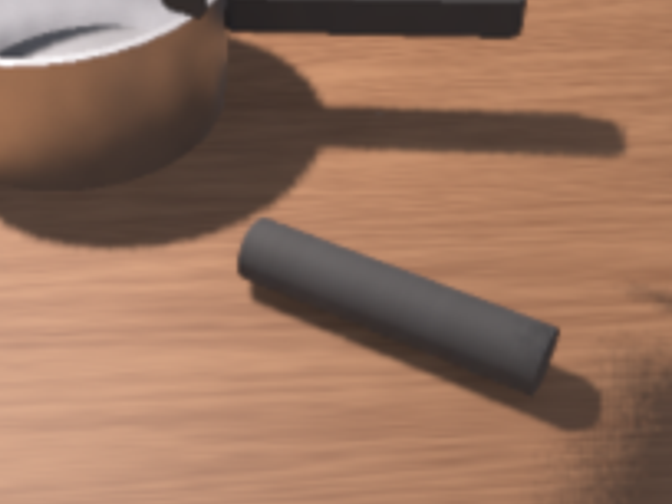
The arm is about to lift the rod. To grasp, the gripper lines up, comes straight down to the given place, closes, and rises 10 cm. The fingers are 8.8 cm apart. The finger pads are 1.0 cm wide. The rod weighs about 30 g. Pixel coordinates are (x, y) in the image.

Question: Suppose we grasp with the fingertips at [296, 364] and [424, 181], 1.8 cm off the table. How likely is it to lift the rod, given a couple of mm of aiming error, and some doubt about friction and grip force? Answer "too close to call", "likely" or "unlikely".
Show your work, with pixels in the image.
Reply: Way in: clear.
The fingers overlap it by 0.3 cm from their tips.
They meet a corner or a slope.
That's too steep for friction to hold.
Answer: unlikely
